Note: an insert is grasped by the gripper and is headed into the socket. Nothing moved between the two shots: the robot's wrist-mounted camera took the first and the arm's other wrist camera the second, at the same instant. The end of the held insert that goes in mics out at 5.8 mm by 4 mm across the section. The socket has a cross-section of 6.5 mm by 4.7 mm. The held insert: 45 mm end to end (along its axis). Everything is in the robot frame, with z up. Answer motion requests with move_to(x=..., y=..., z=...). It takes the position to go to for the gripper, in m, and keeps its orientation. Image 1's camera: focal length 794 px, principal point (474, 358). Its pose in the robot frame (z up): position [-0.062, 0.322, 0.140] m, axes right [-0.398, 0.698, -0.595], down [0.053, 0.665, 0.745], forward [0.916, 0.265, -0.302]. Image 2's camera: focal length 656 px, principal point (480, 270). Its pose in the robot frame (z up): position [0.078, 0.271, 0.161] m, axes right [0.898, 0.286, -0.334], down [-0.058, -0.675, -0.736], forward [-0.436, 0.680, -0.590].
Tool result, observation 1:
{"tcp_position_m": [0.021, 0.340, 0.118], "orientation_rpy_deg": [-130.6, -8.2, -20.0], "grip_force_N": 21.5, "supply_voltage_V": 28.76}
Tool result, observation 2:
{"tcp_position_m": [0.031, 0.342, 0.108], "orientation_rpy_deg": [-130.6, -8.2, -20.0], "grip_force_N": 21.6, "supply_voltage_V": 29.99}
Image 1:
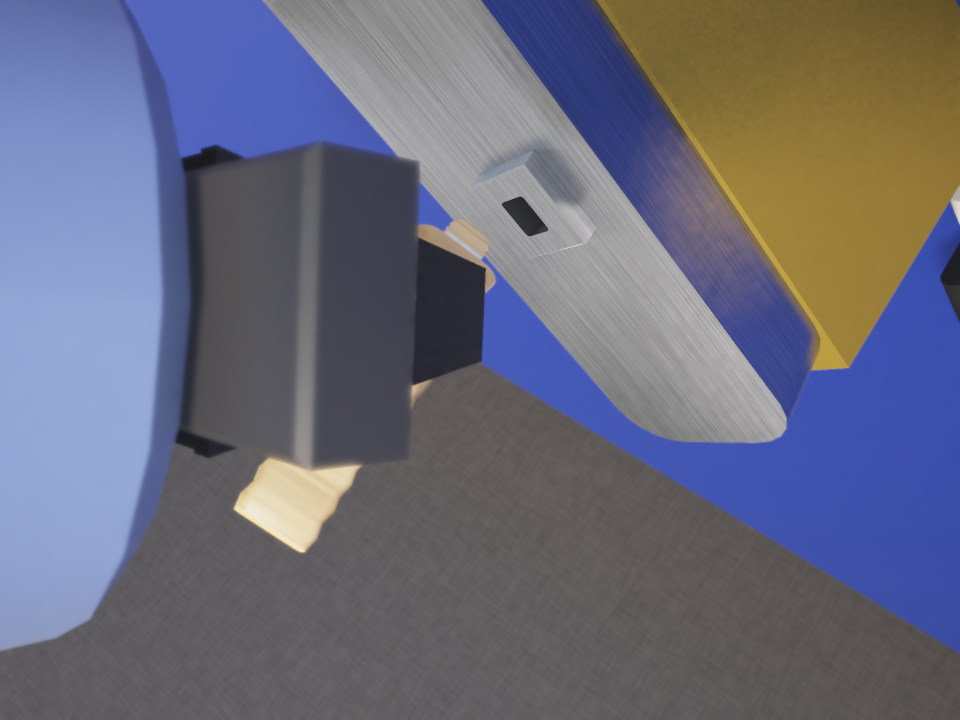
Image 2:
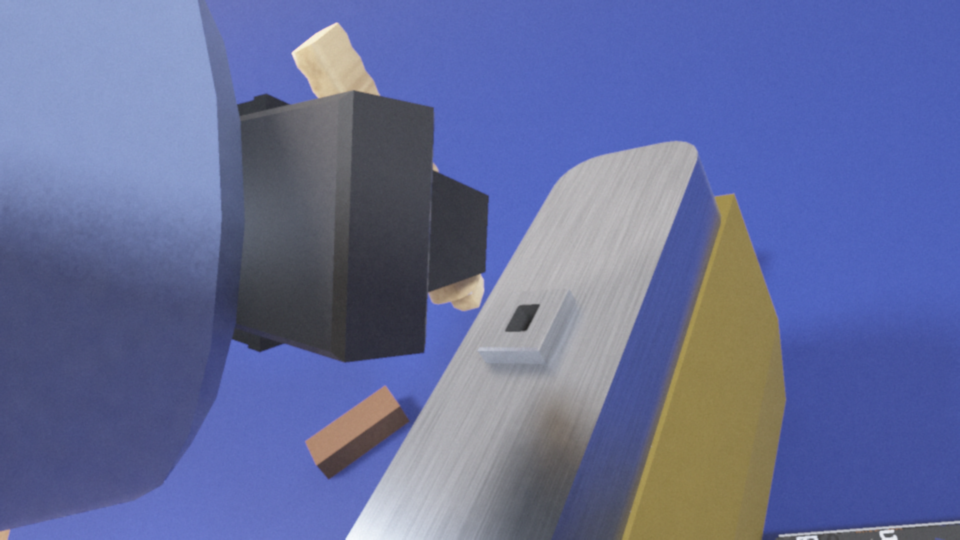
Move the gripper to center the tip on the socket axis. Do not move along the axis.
move_to(x=0.033, y=0.347, z=0.108)
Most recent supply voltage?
29.99 V
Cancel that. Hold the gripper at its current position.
move_to(x=0.031, y=0.342, z=0.108)
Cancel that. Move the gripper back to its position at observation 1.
move_to(x=0.021, y=0.340, z=0.118)
